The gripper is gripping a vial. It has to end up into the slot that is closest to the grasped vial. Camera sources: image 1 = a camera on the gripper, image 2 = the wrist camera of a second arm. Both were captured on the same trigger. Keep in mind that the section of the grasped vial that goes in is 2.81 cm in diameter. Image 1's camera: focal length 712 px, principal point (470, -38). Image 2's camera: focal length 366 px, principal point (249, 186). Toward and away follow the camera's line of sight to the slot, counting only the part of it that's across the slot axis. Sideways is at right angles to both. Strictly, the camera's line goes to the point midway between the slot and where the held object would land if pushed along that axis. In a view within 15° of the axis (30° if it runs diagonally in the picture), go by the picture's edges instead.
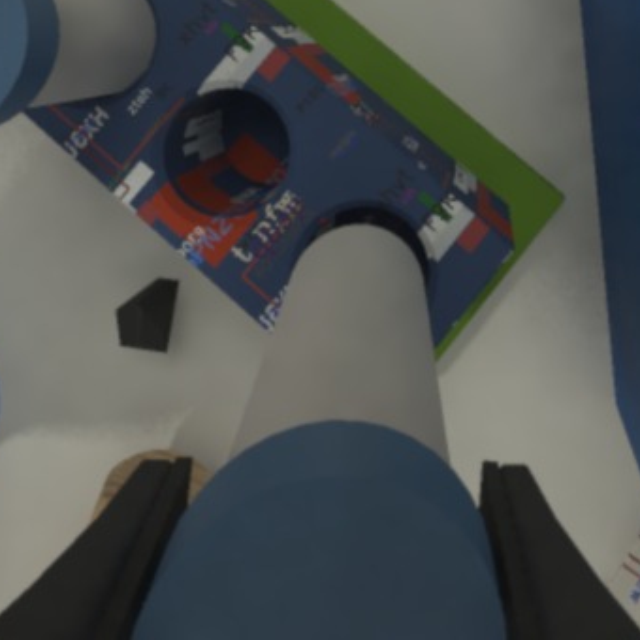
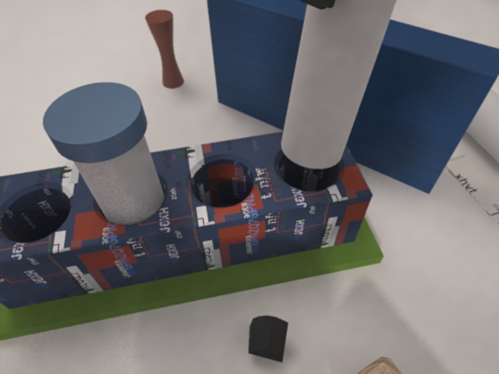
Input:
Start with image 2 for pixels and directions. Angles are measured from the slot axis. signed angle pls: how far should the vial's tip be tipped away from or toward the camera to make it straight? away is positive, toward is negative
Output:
+6°

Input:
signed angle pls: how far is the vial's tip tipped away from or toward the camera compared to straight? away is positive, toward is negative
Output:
-6°

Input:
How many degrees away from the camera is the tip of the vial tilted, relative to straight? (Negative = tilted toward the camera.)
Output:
-6°

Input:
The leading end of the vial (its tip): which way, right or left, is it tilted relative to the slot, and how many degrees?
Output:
Left, 5°
